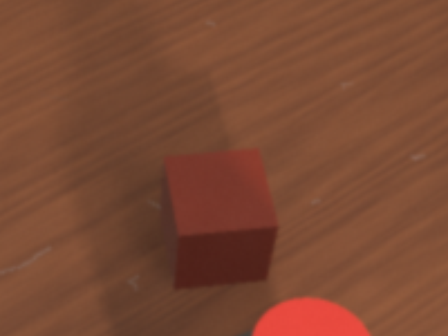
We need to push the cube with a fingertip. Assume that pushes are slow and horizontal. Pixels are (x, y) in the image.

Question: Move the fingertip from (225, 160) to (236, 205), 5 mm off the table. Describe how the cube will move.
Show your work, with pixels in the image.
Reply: In the image, it goes mostly down.
The center of mass is at (215, 219). Projected to the push's height, it's at (213, 238).
The push's line passes right of the center of mass.
Pushing down, right of the center of mass, turns it clockwise.
Answer: It slides, and turns clockwise by about 15° (seen from above).
